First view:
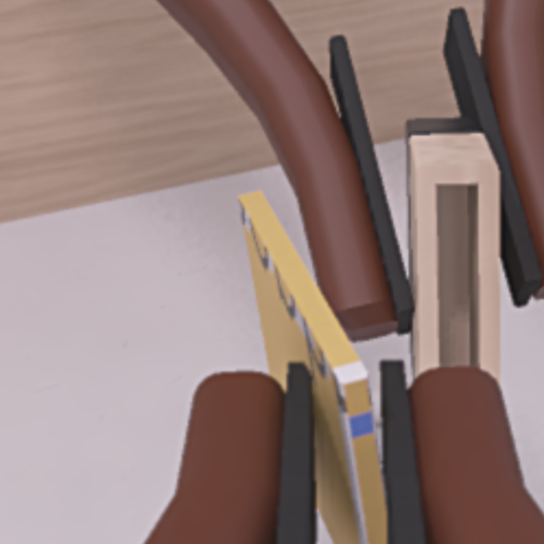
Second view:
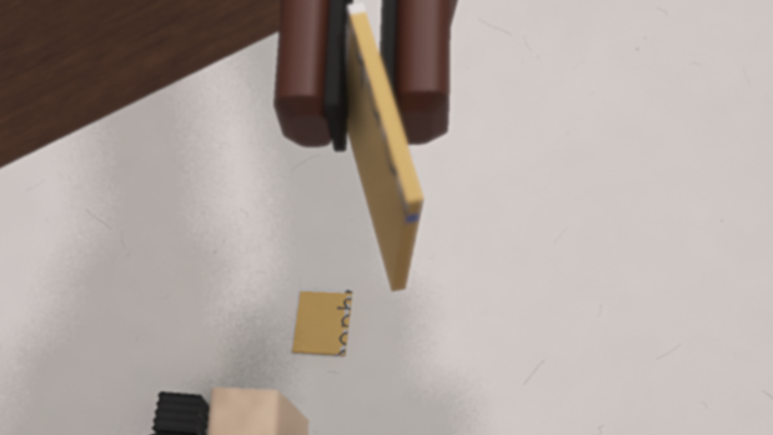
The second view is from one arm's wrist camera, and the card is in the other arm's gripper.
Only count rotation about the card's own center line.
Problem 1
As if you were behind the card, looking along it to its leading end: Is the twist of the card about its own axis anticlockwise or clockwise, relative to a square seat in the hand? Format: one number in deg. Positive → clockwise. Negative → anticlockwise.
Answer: -6
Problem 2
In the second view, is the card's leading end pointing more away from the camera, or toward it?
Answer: Toward
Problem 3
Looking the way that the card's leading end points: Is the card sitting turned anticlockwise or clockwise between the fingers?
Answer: Anticlockwise
